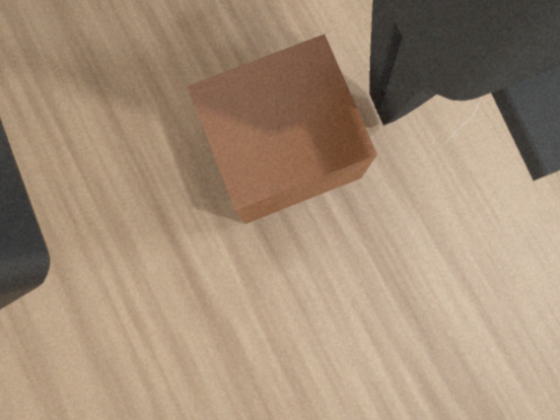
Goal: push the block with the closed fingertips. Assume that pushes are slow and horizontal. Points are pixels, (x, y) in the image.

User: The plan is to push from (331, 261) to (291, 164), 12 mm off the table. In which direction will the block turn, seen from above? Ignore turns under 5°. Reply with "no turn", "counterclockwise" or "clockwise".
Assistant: no turn
